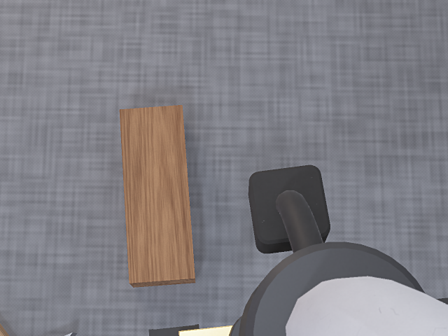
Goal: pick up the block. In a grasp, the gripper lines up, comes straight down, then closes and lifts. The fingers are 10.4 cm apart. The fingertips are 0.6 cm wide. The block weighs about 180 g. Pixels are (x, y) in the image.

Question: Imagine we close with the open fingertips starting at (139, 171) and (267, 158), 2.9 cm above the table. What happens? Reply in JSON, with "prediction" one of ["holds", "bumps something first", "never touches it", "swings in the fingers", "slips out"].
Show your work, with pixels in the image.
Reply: Way in: a finger hits the block at (136, 171).
Answer: {"prediction": "bumps something first"}
